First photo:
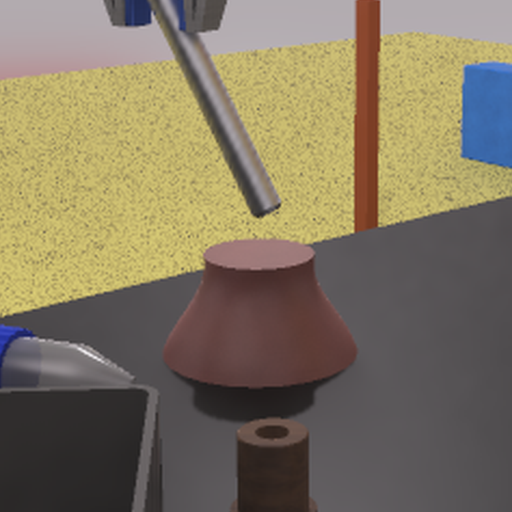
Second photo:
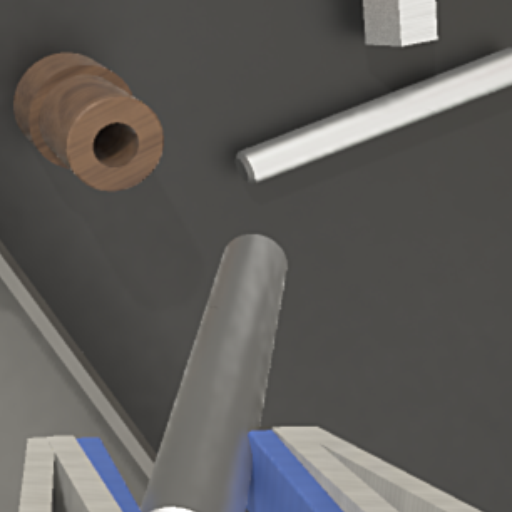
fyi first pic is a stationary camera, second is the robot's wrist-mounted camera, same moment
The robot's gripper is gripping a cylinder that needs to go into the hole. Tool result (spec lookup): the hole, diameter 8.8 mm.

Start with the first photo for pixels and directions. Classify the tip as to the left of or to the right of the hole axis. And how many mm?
0 mm
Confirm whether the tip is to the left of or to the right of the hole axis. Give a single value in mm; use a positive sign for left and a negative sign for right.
0
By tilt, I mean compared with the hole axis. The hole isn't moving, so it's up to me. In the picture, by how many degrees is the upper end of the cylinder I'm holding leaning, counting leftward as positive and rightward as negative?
25.2°
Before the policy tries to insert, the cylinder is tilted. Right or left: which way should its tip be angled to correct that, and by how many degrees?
Left, 25.2 degrees
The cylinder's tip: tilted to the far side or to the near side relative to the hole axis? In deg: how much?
near side, 16.1 degrees
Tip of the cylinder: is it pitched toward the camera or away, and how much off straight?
Toward, 16.1°
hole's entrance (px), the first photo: (272, 432)
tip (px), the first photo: (269, 213)
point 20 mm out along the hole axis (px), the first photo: (271, 358)
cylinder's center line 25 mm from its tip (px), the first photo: (223, 119)
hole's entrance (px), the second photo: (115, 145)
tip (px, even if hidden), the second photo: (255, 259)
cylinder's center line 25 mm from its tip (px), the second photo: (234, 341)
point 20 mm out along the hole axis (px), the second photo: (154, 176)
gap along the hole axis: 57 mm
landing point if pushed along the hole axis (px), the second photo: (115, 145)
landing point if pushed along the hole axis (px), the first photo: (272, 432)
